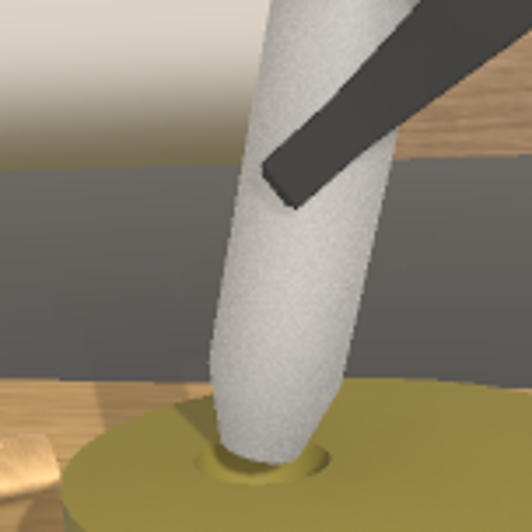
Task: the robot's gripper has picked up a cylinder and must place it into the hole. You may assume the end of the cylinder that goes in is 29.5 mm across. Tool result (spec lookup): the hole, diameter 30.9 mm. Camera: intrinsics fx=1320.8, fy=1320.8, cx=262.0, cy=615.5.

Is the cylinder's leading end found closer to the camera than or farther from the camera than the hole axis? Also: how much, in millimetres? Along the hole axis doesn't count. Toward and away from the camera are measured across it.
Can't tell exactly from this view: probably between 0.0 mm and 10.0 mm farther. A closer look or another angle would help.
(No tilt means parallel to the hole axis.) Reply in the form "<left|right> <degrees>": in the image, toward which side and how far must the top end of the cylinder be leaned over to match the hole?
left 12.3
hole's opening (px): x=262, y=459
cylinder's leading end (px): x=260, y=445
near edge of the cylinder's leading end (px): x=260, y=461
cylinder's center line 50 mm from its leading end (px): x=303, y=225
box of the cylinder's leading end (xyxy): [220, 429, 299, 463]
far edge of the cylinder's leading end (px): x=260, y=430
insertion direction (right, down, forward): [0.03, 0.90, 0.44]
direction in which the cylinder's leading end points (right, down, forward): [-0.18, 0.85, 0.49]
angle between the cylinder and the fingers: 38.0°
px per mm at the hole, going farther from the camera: 1.5
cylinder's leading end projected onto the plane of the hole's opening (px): x=260, y=454
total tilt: 13.0°
